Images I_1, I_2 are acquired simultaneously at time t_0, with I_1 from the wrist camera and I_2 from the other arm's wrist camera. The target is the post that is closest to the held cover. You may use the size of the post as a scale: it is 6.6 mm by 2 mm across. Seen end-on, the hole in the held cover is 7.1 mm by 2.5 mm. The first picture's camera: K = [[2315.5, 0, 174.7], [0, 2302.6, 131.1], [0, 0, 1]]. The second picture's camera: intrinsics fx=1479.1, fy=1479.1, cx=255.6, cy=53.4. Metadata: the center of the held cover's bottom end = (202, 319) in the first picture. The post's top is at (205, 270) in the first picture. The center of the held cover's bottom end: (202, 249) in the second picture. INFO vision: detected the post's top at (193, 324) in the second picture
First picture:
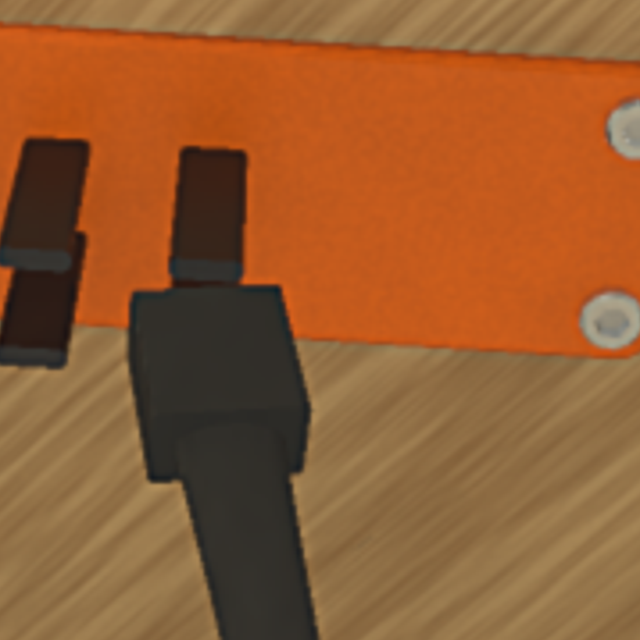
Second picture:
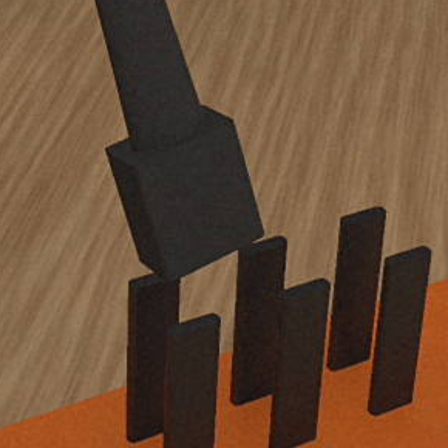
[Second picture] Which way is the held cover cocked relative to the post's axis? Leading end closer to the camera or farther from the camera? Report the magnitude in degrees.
7.6° closer

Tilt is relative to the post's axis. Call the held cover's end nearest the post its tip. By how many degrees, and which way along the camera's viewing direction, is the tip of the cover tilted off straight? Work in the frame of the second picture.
7.6° toward the camera

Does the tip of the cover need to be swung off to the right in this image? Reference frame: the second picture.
No.

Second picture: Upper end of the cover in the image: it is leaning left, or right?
left

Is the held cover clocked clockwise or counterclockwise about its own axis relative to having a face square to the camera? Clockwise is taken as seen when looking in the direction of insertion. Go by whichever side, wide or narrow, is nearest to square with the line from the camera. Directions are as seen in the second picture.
counterclockwise

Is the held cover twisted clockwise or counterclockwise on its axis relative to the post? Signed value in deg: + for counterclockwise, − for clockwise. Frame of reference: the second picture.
0.0

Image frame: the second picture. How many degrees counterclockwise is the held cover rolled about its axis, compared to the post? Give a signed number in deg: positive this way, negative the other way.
0.0

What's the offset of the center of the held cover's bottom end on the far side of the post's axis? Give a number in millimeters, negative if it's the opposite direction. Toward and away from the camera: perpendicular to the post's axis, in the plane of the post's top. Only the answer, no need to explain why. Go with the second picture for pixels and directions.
-1.1

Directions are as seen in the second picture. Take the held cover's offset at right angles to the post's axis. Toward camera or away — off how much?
1.1 mm toward the camera.
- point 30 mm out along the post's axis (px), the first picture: (193, 455)
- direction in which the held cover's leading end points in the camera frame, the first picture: [-0.14, -0.63, 0.77]
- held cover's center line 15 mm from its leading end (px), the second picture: (166, 126)
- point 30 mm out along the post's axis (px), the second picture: (203, 93)
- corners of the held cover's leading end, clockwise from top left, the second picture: (138, 262), (233, 216), (267, 236), (169, 285)
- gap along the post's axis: 11.1 mm
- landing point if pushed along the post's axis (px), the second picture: (199, 330)
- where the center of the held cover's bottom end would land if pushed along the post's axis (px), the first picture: (206, 257)
